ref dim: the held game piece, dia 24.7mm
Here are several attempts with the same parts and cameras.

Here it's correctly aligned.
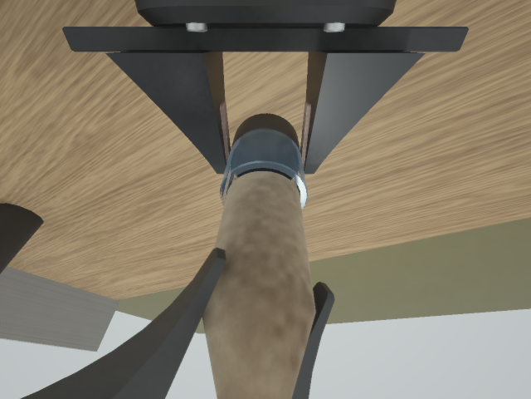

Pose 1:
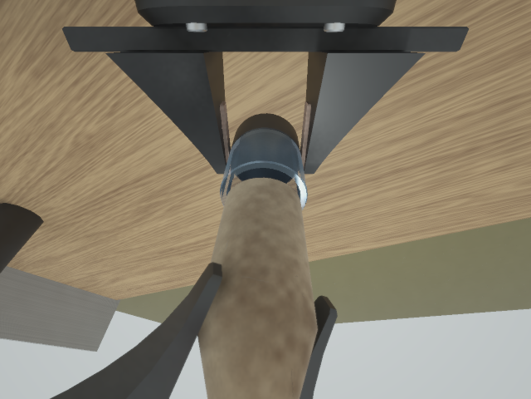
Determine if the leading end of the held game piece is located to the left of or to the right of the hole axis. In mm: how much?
0.0 mm
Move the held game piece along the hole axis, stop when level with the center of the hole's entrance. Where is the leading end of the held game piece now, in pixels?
x=263, y=198
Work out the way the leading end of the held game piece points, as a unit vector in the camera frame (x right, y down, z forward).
[0.03, -0.68, 0.73]
